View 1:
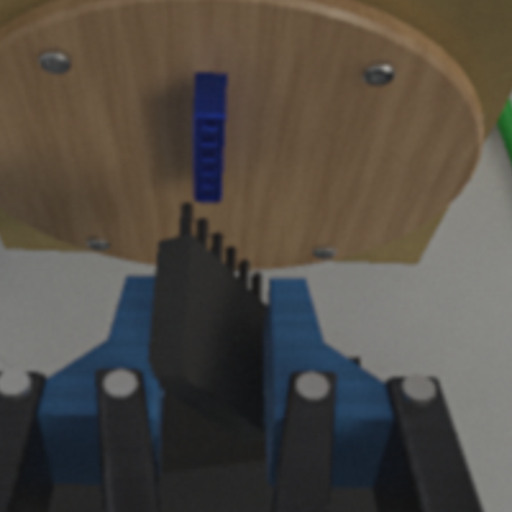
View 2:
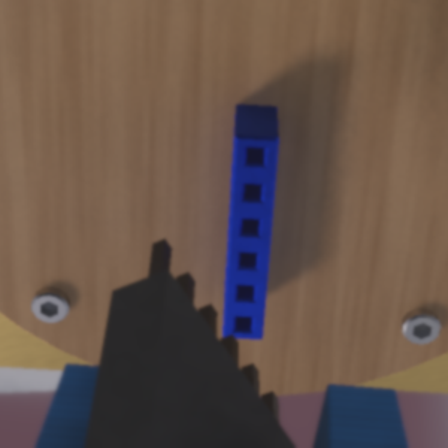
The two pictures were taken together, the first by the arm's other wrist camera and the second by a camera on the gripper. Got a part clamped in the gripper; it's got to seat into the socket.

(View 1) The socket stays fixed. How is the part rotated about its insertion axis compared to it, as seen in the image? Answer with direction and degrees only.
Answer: counterclockwise 29.9 degrees
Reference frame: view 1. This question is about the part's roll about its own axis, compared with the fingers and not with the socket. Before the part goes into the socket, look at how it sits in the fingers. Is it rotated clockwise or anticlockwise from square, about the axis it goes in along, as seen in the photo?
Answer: It's rotated anticlockwise from square.
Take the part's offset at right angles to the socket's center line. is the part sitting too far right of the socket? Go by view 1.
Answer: yes
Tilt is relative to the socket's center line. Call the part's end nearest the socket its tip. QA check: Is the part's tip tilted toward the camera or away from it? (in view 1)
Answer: The tip is tilted 5.5° away from the camera.
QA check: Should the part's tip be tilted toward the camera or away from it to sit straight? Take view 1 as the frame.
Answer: The tip should be tilted 5.5° toward the camera.
